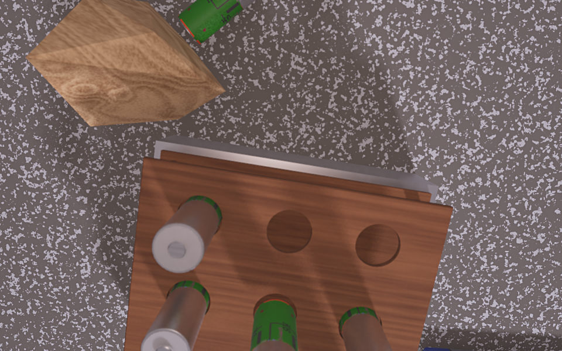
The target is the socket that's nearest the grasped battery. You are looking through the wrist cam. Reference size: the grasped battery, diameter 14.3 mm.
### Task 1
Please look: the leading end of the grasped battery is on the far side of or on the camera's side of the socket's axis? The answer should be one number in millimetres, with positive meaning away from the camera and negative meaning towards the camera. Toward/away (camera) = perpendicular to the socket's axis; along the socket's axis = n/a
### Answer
-2.7
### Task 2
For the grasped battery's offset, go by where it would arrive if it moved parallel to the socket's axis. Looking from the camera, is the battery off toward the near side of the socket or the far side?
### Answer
Near side
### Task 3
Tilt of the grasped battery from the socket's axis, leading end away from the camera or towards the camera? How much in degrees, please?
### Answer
0 degrees
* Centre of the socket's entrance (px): (274, 313)
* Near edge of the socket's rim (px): (275, 293)
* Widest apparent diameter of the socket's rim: 44 px
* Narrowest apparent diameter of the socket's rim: 40 px
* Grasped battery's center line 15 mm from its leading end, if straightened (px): (274, 344)
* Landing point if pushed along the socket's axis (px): (275, 307)
